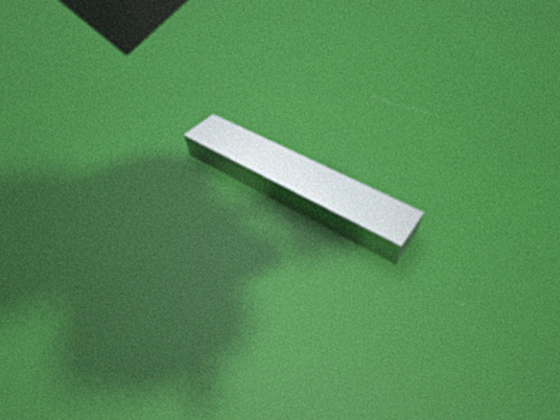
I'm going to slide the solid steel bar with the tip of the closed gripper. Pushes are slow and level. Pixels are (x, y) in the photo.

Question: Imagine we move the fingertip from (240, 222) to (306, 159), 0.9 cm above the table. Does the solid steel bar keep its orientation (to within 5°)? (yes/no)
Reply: no
